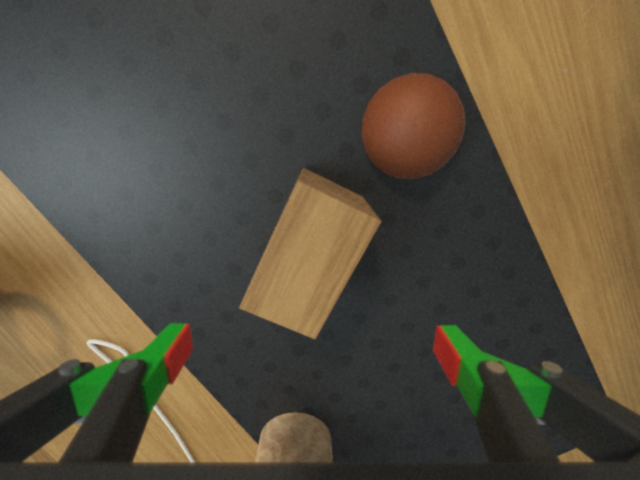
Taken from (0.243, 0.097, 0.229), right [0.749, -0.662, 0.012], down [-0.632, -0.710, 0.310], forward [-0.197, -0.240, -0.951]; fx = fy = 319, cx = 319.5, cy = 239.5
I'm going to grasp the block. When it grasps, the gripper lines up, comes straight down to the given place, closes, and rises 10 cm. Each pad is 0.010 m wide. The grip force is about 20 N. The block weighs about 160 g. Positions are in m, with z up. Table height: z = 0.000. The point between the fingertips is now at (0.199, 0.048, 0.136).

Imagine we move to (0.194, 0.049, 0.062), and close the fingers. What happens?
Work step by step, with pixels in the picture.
Open fingertips: (233, 263) and (380, 264)
Their height above the table: 0.062 m
Way in: clear.
The fingers overlap it by 0.008 m from their tips.
Width at the pads: 0.056 m
Once gripped, the pads press on it about 25° from head-on.
Weight: about 160 g
Center of mass: (308, 245), 0.001 m horizontally from the middle of where it's gripped
The pads can hold that.
Answer: It's held firmly, and lifts cleanly.

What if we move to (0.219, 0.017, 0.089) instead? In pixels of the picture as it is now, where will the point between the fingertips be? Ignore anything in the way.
(387, 298)

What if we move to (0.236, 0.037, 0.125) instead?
(410, 281)

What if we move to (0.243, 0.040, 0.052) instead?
(381, 215)

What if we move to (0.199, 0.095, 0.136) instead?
(211, 239)

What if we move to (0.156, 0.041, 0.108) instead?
(253, 365)

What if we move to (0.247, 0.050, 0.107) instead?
(400, 221)

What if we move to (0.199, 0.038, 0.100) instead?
(329, 304)
